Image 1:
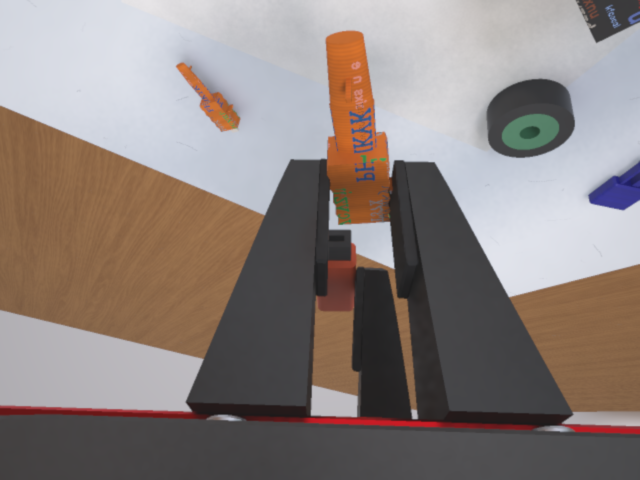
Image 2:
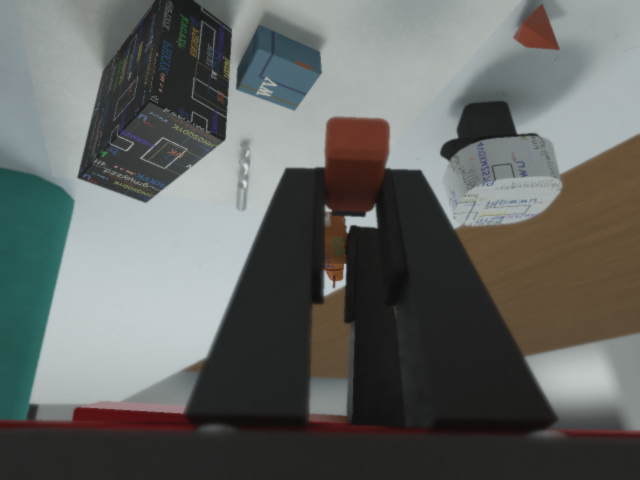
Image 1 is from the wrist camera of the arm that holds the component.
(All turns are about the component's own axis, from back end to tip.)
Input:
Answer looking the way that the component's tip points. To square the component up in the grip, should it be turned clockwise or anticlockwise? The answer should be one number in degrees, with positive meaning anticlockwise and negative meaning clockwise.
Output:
-1
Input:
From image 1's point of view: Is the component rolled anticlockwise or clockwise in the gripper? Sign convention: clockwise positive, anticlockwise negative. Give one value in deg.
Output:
-1
